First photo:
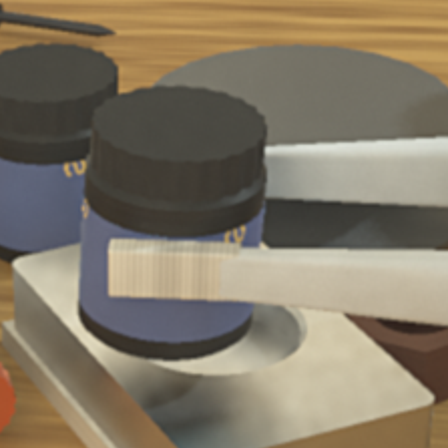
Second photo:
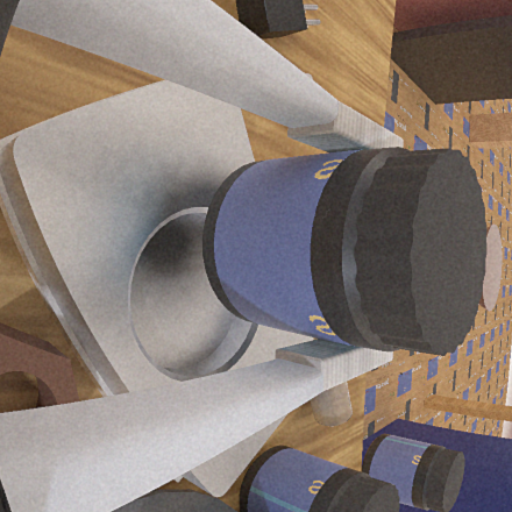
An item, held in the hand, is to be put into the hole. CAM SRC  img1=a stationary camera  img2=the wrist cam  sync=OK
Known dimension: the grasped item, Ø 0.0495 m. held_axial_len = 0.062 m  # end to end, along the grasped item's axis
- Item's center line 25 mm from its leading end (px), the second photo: (326, 245)
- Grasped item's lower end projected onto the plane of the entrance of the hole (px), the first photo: (163, 355)
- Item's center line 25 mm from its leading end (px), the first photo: (169, 242)
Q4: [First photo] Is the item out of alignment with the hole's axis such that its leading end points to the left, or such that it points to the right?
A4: Left
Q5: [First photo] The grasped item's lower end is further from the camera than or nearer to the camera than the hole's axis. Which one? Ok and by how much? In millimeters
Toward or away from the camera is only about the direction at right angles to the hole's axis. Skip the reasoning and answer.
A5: 16.9 mm nearer
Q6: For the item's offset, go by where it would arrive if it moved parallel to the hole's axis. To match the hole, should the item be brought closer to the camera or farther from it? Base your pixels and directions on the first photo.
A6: Farther
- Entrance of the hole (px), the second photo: (204, 296)
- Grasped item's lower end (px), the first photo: (163, 319)
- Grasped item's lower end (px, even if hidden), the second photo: (264, 242)
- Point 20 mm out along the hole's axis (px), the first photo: (215, 266)
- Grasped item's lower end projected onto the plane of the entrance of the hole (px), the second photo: (237, 240)
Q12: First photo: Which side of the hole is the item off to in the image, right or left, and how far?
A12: Left, 14.2 mm
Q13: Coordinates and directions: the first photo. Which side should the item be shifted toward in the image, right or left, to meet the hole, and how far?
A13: Right, 14.2 mm
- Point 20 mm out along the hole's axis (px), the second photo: (248, 306)
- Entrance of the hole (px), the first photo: (213, 326)
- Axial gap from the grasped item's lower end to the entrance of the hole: 12.1 mm
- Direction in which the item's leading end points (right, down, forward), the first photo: [0.03, 0.83, 0.56]
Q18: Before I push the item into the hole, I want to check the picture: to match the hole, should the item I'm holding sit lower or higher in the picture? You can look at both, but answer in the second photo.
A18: lower
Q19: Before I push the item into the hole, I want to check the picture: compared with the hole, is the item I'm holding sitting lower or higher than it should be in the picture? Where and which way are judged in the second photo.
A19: higher
